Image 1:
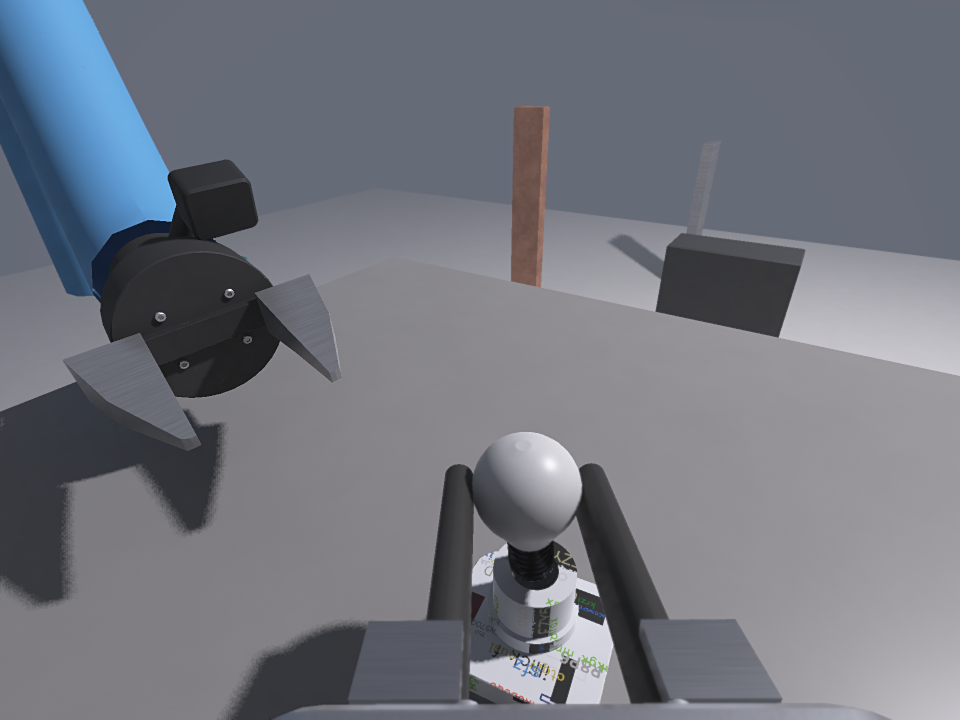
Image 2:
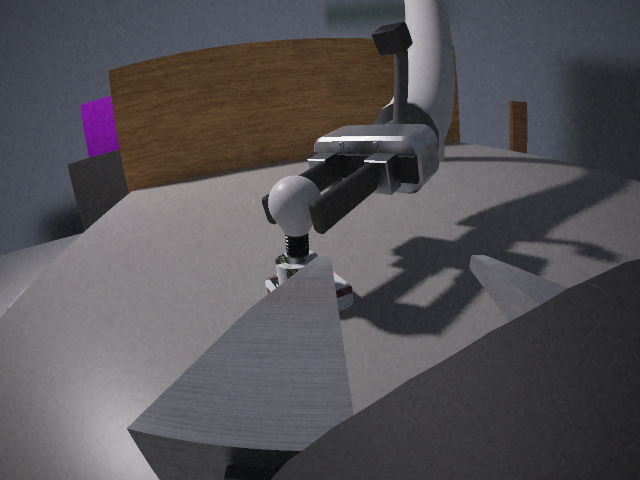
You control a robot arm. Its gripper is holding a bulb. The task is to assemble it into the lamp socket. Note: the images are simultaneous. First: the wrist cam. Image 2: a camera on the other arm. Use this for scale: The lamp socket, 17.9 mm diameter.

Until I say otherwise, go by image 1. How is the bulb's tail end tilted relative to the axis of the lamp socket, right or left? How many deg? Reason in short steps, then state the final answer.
Lower end at (531, 562)
50 mm back along its center line: (524, 460)
If it were straight, that would be at (537, 457)
The difference has a component of 12.7 px left
At about 3.15 px/mm, that's 12.7 / 3.15 = 4.0 mm
Its tail end leans asin(4.0 / 50) = 5° that way, so its lower end points right
Answer: 5° left

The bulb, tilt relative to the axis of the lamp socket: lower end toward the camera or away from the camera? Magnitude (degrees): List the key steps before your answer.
If it were straight, the bulb would be seen about 39° from end-on
It's seen about 37° from end-on
Its tail end leans 39 - 37 = 2° toward the camera, so its lower end points away from the camera
Answer: 2° away

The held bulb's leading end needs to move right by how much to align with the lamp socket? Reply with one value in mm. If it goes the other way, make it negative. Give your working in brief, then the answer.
Lower end at (531, 562), lamp socket at (534, 568)
Gap along the axis ≈ 4.3 mm
Pushed straight in, it lands at (531, 570)
Its miss has a component of 3.8 px left
Scale that way ≈ 2.7 px/mm
Offset = 3.8 / 2.7 = 1.4 mm
Answer: 1.4
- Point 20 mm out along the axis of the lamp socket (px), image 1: (537, 531)
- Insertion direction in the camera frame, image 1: [0.01, 0.87, 0.49]
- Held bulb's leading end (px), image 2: (297, 253)
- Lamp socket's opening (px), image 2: (296, 258)
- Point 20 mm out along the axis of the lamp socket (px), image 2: (293, 233)
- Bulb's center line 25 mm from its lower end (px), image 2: (296, 220)
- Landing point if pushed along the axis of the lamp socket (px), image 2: (298, 258)

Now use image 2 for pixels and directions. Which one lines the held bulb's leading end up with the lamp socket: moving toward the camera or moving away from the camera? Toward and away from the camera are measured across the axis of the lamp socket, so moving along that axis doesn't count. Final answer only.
Away
